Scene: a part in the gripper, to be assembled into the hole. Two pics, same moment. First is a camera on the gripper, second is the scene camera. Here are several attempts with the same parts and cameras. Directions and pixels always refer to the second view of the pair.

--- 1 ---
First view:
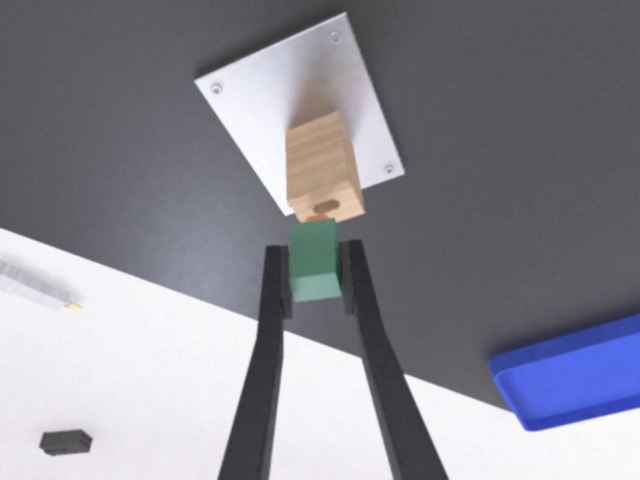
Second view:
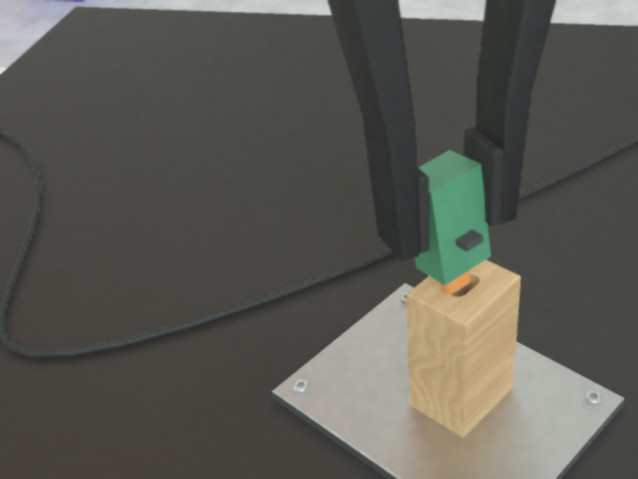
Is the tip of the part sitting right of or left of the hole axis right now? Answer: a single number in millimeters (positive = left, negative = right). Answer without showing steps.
1.6

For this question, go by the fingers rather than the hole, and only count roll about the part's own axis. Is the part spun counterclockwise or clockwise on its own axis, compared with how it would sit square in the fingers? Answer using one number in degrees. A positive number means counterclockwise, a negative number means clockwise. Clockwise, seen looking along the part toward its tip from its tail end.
10

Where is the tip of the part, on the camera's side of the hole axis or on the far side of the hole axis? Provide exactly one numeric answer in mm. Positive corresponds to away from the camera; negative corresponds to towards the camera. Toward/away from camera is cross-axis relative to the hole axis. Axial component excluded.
-3.6

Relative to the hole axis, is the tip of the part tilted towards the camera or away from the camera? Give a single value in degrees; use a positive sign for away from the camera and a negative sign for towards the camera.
-3
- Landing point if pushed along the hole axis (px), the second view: (456, 294)

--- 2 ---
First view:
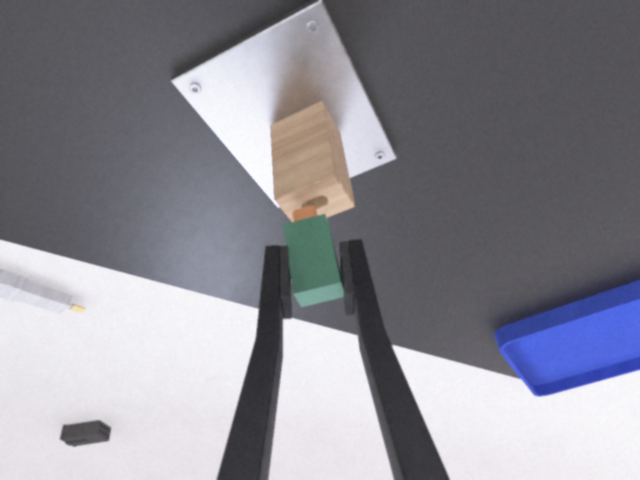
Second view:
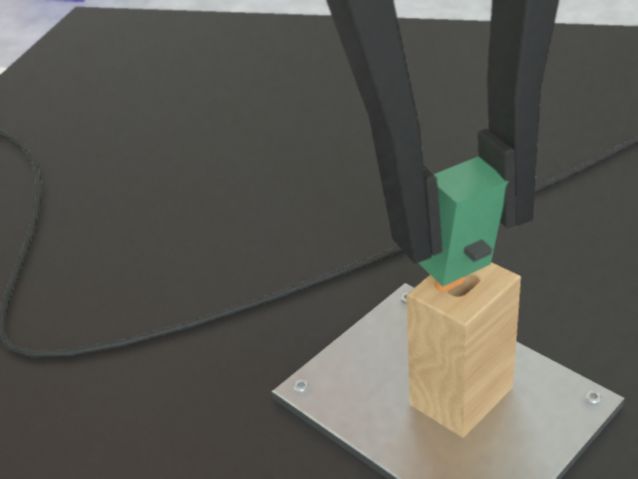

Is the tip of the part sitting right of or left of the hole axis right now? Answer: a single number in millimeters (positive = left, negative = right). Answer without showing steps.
3.1

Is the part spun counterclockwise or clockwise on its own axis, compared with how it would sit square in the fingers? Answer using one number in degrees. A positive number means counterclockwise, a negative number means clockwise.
10

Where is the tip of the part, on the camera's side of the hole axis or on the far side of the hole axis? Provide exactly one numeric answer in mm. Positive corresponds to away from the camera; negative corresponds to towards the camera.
-2.1

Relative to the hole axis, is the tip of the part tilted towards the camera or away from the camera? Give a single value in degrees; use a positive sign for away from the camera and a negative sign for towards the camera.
4
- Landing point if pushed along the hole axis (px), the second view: (449, 290)

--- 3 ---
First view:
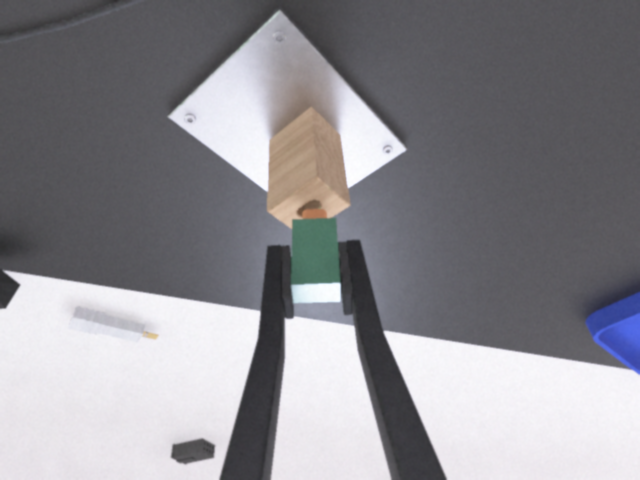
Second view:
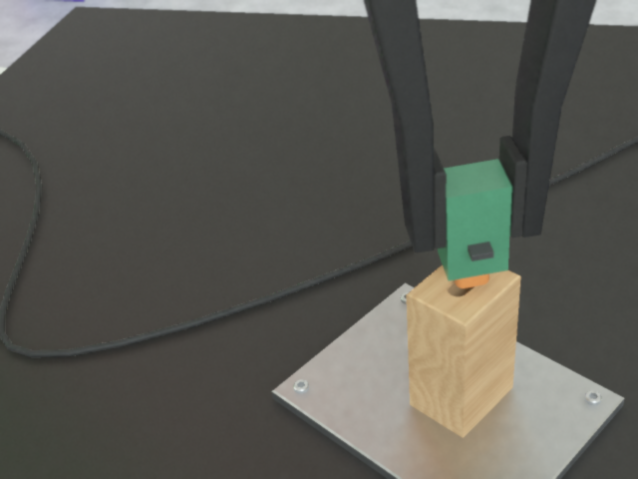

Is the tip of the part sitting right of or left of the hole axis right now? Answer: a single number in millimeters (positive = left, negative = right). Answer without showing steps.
-1.9

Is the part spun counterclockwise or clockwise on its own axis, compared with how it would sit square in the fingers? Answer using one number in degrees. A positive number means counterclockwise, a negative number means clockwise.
0

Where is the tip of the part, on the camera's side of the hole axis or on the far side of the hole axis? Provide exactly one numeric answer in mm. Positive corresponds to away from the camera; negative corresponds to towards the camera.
-0.2

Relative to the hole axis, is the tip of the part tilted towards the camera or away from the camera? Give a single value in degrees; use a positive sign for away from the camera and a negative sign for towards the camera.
4
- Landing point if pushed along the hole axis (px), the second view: (472, 285)
